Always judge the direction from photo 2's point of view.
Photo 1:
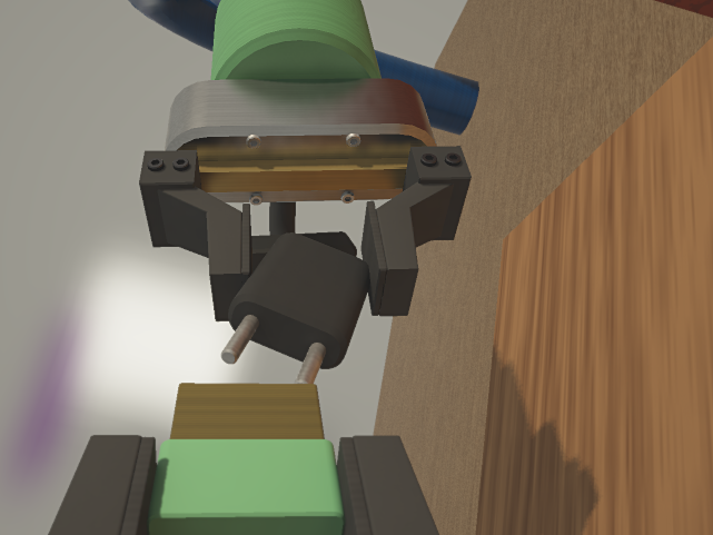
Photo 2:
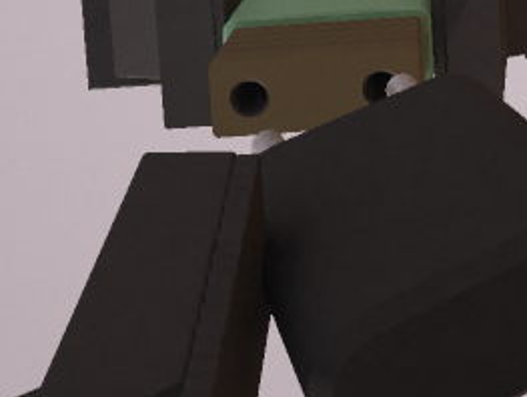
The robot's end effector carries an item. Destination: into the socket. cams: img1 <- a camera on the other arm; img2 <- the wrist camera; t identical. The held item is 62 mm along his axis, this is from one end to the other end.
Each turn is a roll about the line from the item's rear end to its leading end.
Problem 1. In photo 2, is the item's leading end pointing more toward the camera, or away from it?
away

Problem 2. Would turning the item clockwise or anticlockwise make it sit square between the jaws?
clockwise

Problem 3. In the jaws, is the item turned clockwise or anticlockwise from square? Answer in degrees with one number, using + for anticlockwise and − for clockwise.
17
